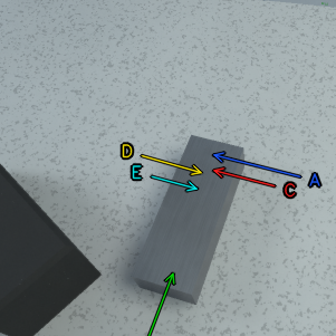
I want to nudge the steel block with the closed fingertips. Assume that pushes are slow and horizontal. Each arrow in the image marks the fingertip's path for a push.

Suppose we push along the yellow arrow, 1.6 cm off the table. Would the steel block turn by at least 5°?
Yes.
